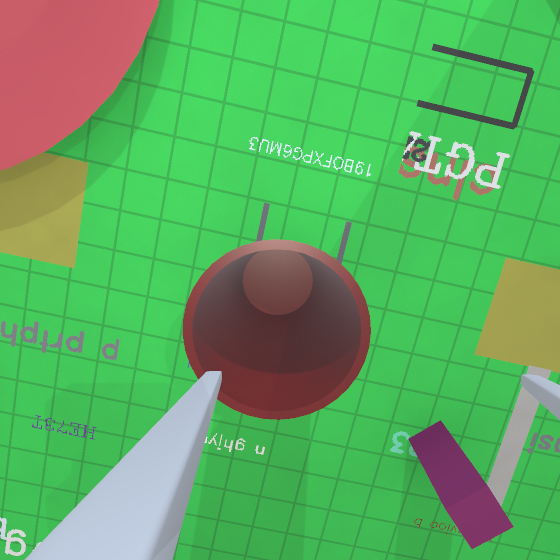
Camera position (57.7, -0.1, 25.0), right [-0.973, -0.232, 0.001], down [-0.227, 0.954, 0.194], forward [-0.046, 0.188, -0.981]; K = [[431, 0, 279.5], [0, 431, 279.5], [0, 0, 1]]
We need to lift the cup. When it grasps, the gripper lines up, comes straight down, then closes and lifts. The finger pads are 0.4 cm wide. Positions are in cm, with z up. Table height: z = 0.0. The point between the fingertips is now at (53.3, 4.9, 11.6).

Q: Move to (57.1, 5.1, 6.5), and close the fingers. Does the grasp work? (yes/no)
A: yes

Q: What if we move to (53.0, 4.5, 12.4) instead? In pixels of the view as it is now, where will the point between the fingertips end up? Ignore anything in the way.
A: (390, 378)

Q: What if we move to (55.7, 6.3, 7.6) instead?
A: (288, 356)

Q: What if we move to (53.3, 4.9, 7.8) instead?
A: (352, 340)

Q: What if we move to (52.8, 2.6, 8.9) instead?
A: (385, 295)
